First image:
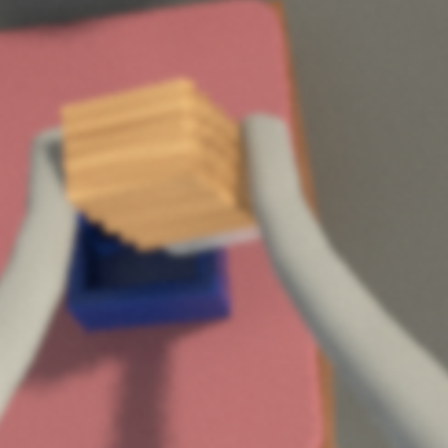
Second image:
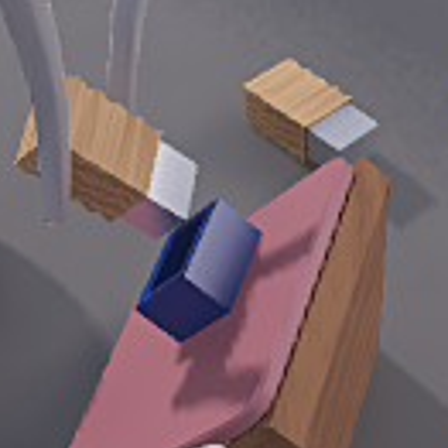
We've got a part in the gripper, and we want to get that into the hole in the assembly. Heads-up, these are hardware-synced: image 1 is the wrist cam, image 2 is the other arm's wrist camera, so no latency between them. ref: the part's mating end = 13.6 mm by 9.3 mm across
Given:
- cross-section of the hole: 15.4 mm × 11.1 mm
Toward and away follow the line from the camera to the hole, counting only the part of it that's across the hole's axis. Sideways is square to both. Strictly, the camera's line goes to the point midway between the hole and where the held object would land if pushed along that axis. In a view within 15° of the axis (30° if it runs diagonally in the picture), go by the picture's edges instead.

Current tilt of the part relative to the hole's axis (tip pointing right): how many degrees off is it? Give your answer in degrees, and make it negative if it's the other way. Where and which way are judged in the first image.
12
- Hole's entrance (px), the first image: (138, 242)
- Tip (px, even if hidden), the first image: (223, 211)
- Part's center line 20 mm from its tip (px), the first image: (164, 169)
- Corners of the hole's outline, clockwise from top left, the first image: (81, 209), (193, 196), (198, 276), (83, 288)
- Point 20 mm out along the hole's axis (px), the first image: (104, 188)
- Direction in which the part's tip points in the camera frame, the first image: [0.44, 0.34, 0.83]
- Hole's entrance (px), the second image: (175, 252)
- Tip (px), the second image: (177, 202)
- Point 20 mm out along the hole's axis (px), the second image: (90, 188)
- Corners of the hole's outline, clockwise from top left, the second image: (172, 236), (205, 211), (179, 270), (145, 294)
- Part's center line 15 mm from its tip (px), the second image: (115, 164)
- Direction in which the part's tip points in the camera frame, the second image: [0.74, 0.42, 0.53]
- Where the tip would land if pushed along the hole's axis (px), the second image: (190, 212)
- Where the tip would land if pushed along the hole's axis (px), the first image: (226, 220)
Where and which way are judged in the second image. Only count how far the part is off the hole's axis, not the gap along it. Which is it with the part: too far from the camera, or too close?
Too far from the camera, 9.3 mm.
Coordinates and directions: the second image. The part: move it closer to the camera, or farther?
Closer
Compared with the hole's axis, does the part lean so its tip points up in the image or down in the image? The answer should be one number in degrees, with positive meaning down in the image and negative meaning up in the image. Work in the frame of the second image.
-6
